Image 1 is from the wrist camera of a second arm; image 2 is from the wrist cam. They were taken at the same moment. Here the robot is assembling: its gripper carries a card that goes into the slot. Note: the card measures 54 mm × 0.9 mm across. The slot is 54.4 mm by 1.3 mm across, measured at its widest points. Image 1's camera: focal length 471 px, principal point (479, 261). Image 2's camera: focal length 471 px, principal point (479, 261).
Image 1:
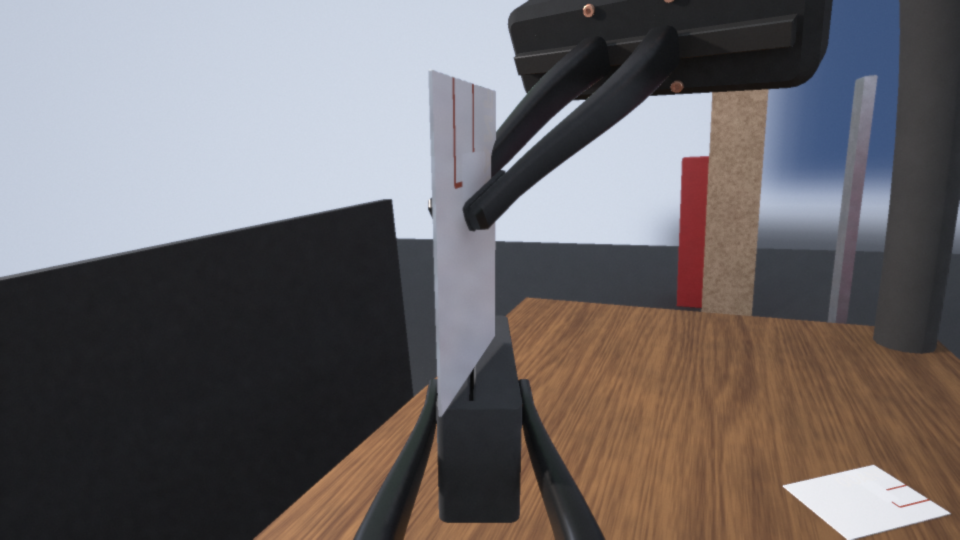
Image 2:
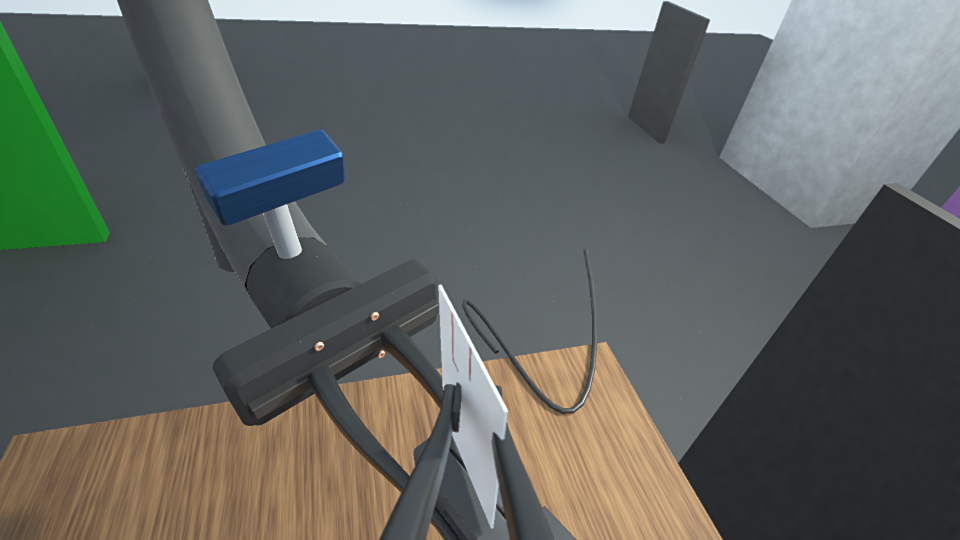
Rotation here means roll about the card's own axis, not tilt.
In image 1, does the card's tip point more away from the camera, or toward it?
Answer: Away
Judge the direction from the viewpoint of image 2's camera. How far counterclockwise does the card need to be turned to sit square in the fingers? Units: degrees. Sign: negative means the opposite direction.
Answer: -24
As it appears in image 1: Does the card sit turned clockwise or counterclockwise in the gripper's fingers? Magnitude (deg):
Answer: Counterclockwise, 24°
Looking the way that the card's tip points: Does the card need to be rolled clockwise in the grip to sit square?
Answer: Yes
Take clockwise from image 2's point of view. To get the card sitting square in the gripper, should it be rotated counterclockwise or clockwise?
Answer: Clockwise
